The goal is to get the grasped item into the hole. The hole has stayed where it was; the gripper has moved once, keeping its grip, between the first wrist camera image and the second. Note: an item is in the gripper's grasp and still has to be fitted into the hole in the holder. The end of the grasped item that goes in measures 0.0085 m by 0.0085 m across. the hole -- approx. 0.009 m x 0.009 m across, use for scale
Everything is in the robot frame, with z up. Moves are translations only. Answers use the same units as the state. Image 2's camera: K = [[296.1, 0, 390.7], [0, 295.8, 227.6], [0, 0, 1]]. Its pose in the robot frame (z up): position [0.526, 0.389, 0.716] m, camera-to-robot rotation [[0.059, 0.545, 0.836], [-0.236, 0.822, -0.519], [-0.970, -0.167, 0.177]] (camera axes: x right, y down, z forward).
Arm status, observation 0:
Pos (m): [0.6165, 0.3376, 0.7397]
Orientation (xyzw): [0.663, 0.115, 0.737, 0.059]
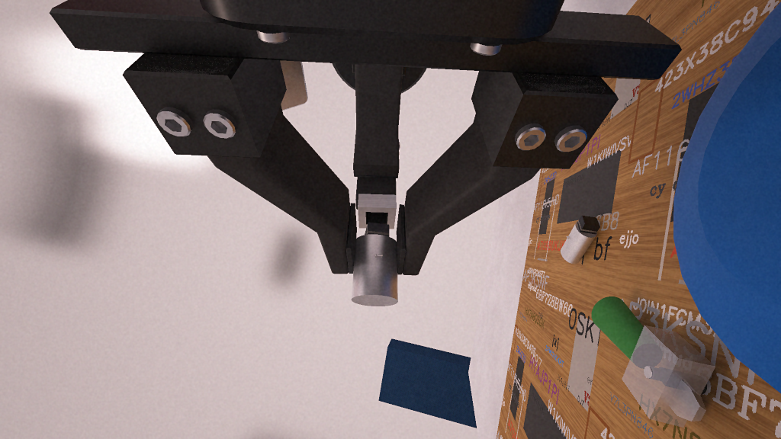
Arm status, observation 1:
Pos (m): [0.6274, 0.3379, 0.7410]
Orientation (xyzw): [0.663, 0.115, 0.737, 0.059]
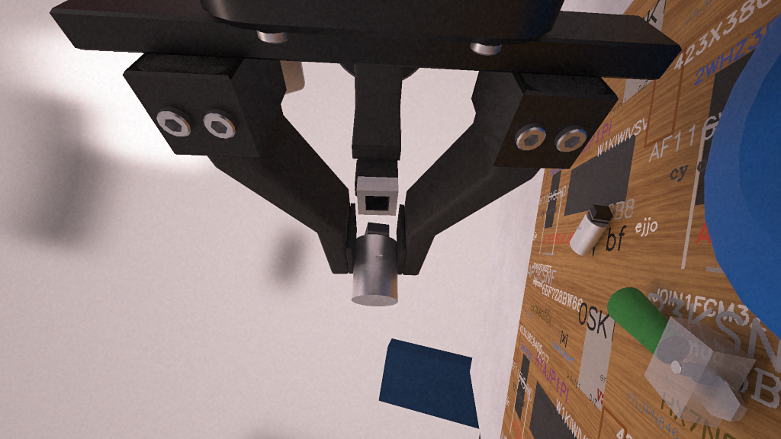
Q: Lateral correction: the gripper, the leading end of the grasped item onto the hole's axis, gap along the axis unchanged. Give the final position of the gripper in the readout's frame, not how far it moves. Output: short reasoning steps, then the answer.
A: Now at [0.6274, 0.3379, 0.7410]
Move by [-0.0018, 0.0000, -0.0002]
x: 0.6274 - 0.0018 = 0.6256
y: 0.3379 + 0.0000 = 0.3379
z: 0.7410 - 0.0002 = 0.7408
Answer: [0.6256, 0.3379, 0.7408]

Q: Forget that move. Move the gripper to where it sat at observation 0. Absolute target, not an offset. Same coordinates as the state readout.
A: [0.6165, 0.3376, 0.7397]
